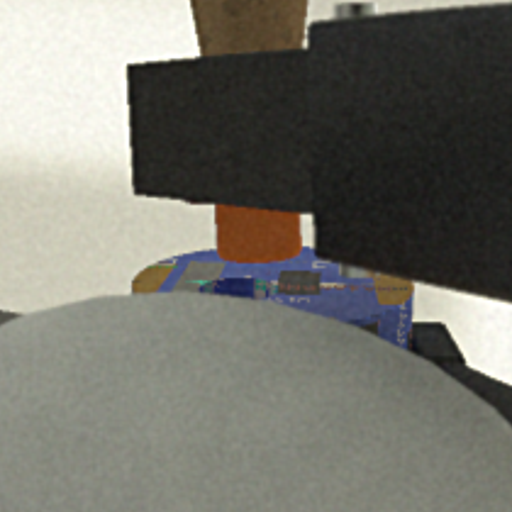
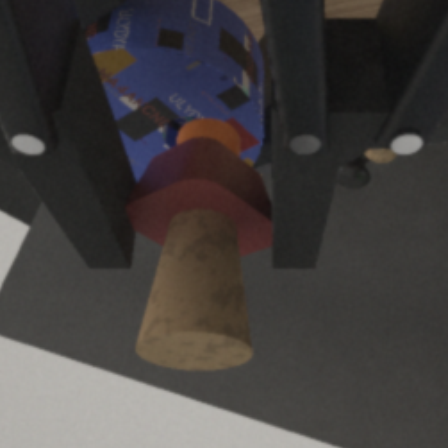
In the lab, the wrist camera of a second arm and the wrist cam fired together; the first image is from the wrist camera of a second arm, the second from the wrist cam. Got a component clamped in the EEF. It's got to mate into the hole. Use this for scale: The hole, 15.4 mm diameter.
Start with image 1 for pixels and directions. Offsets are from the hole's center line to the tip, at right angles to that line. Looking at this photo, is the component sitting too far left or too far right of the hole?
It's sitting too far right.
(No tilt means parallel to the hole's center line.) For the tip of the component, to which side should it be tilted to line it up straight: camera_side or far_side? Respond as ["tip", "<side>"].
["tip", "far_side"]
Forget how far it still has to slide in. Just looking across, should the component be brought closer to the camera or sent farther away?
farther away
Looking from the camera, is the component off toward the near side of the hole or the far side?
Near side
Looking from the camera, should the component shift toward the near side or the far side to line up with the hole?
Far side
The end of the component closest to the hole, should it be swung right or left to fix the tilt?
It should be swung left.
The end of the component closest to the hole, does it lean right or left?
It leans right.
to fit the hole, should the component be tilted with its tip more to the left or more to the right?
left
